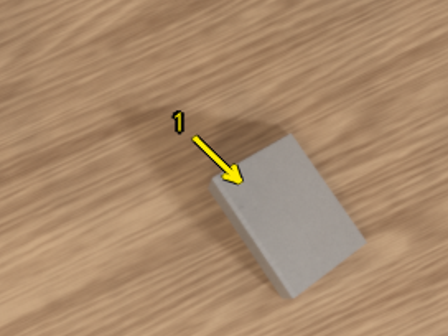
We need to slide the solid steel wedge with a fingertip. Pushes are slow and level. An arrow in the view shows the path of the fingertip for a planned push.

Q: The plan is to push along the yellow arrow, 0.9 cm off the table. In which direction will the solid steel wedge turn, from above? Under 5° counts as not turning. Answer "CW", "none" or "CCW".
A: none
